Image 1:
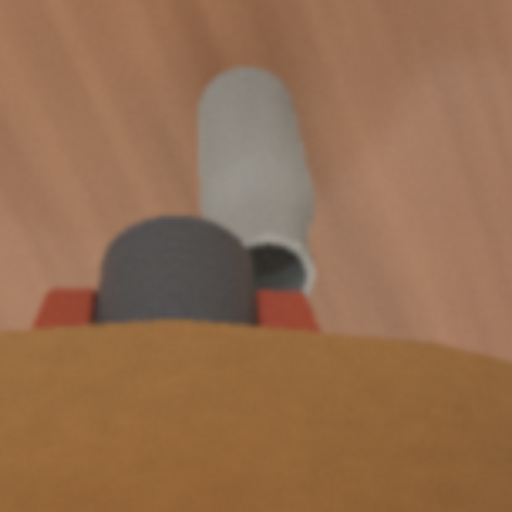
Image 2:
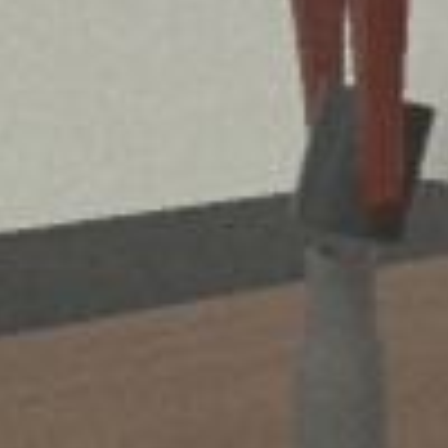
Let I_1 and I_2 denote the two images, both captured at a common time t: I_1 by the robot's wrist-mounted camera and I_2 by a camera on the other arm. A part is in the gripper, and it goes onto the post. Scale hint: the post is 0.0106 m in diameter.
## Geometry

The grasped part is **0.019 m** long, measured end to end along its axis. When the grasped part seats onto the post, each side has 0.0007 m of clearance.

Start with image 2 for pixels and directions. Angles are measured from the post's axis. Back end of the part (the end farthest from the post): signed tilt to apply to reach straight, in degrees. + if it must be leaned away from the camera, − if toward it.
-5°
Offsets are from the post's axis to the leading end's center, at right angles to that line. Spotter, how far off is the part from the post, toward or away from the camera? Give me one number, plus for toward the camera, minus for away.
+10.5 mm
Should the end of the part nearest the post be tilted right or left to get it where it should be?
right
